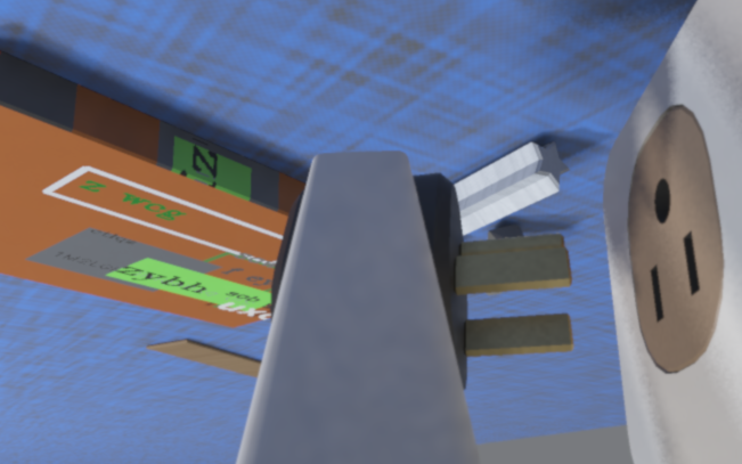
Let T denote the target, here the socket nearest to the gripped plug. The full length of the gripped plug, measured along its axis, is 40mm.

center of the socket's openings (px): [668, 242]
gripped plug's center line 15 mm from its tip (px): [462, 283]
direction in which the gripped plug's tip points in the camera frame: [0.97, -0.07, -0.25]
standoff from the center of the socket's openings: 0.011 m

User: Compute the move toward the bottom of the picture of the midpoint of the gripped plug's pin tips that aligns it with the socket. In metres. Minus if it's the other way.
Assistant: -0.004

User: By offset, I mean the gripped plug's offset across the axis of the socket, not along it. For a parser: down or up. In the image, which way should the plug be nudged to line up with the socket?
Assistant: up

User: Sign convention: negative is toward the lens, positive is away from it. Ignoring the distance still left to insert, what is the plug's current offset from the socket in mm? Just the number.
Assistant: 8

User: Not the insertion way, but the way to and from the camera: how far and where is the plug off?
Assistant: 8 mm too far from the camera

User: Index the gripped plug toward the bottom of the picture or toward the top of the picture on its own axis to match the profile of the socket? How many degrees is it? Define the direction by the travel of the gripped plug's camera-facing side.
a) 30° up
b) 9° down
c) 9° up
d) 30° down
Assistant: d

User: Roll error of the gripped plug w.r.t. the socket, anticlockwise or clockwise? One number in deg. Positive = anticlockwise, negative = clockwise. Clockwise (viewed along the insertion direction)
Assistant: 30

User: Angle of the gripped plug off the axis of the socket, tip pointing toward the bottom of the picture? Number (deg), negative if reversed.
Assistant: -3

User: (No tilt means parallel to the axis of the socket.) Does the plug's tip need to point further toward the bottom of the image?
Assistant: Yes

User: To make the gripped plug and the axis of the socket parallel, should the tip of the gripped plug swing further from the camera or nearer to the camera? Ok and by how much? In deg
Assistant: further, 10°

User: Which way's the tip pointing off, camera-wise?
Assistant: Toward the camera.
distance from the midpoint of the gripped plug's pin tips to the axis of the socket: 0.009 m
